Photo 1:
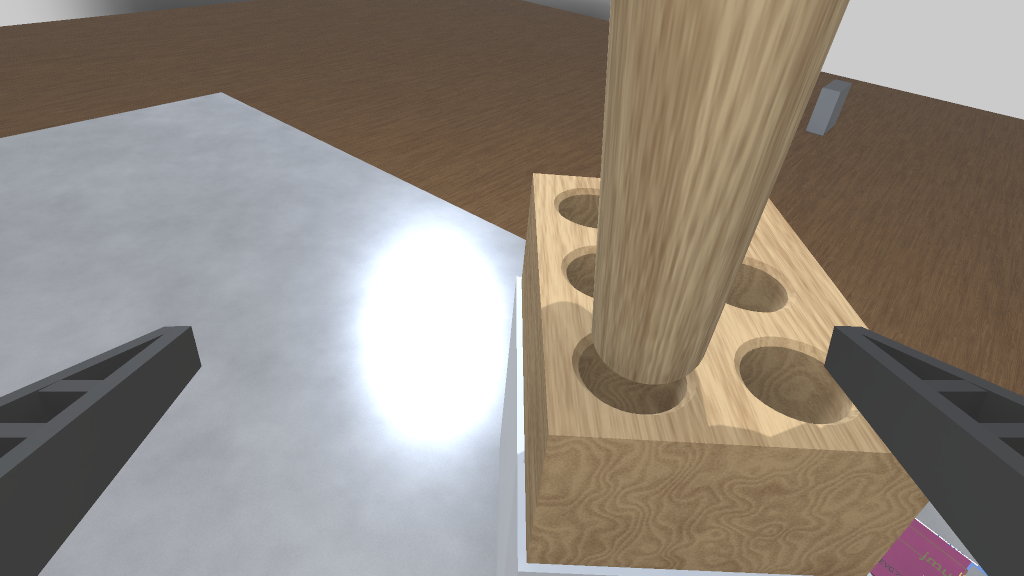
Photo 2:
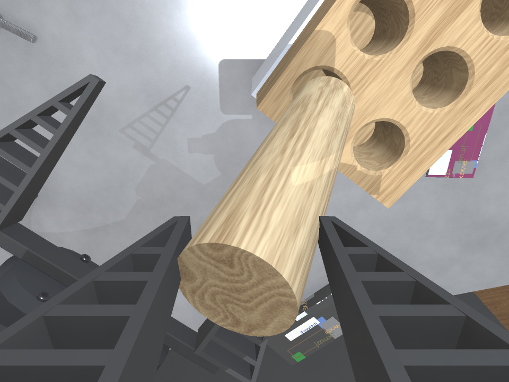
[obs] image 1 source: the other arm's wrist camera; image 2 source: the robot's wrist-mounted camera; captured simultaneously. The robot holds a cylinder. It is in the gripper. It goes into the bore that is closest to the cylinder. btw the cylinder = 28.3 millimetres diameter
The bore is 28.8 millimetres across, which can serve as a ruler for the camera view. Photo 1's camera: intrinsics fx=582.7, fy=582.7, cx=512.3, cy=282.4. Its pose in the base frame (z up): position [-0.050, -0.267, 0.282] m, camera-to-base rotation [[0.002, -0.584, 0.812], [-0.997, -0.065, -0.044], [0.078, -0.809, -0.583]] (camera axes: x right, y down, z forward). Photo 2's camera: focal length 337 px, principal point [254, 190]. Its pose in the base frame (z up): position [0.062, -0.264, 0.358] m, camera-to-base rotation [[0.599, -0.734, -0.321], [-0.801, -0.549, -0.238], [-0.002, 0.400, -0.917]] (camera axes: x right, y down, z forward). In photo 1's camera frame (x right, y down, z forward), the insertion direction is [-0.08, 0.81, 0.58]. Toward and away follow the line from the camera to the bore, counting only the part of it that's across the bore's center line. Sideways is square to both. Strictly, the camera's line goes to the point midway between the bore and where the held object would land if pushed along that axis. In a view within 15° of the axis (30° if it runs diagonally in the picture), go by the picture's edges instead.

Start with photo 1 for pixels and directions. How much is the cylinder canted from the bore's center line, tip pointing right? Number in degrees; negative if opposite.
2
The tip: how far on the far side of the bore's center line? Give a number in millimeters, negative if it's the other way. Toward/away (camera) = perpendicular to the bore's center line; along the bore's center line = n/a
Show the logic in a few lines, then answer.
Photo 1: tip at [648, 332], bore at [633, 367]
Photo 2: tip at [325, 105], bore at [320, 98]
Let g be the gap along the axis, d the offset away from photo 1's camera, and s the offset to the right in photo 1
s ≈ 1.2 mm
In photo 1 it looks 9.5 mm out along the axis: 0.75 g + 0.66 d = 9.5
In photo 2 it looks 0.9 mm across the axis (down is positive): -0.95 d + 0.33 s = 0.9
Solving: g = 13.1 mm, d = -0.5 mm
So: -0.5
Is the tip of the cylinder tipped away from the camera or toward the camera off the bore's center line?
away
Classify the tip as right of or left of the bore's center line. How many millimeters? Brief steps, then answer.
Tip at [648, 332], bore at [633, 367]
Gap along the axis ≈ 13.1 mm
Pushed straight in, it lands at [638, 370]
Its miss has a component of 4.7 px right
Scale that way ≈ 3.92 px/mm
Offset = 4.7 / 3.92 = 1.2 mm
So: right, 1.2 mm
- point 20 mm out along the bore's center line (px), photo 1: [650, 307]
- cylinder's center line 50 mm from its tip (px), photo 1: [679, 193]
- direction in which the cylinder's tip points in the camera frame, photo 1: [0.08, 0.56, 0.82]
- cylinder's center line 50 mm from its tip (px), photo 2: [303, 150]
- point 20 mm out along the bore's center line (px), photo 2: [327, 105]
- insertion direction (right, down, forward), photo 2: [0.00, -0.40, 0.92]
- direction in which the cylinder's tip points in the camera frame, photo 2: [0.33, -0.54, 0.78]
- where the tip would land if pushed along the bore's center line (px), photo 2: [320, 101]
